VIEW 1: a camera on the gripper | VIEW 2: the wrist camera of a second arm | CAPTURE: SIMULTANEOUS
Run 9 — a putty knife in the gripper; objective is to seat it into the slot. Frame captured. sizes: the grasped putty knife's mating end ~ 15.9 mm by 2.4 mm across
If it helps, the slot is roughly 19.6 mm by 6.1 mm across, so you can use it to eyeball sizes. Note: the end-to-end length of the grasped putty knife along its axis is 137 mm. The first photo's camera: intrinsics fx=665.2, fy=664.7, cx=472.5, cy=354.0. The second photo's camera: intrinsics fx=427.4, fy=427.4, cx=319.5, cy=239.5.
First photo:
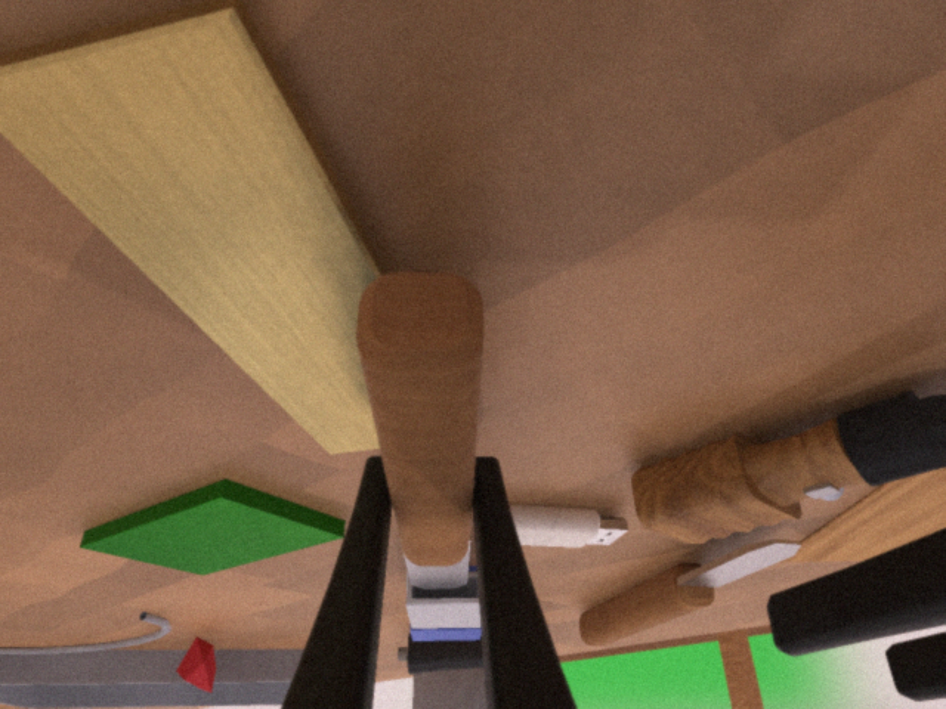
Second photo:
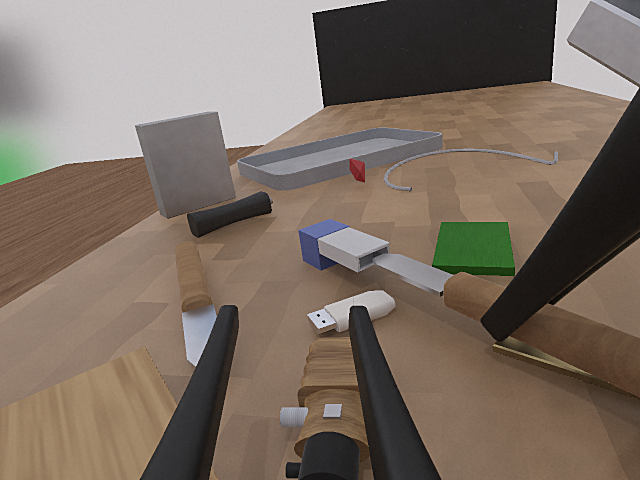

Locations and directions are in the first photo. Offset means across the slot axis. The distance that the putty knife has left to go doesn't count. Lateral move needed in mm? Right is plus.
1.7 mm
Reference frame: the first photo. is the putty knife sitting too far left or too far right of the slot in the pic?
too far left
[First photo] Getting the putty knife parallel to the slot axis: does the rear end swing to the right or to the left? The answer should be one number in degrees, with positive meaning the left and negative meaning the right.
0
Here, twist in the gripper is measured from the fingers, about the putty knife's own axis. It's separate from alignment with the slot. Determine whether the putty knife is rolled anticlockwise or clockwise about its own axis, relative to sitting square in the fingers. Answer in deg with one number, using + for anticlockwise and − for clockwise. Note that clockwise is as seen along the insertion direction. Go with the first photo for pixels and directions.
0
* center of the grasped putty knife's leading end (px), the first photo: [439, 586]
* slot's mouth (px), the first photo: [445, 587]
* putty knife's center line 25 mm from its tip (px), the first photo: [437, 563]
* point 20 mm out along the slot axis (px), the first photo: [444, 569]
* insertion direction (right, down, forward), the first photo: [-0.03, 0.54, 0.84]
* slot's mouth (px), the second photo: [374, 257]
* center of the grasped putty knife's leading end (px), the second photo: [378, 256]
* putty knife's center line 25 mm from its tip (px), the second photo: [412, 271]
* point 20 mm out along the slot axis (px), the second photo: [400, 268]
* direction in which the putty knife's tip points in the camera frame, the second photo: [-0.56, -0.25, 0.79]
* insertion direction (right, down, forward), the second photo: [-0.55, -0.25, 0.79]
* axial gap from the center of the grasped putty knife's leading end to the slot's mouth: 0.0015 m
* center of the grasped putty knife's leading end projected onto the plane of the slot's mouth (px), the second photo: [376, 256]
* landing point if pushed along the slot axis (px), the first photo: [439, 588]
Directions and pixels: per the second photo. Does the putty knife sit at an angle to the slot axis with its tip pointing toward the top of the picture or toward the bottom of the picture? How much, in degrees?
0°
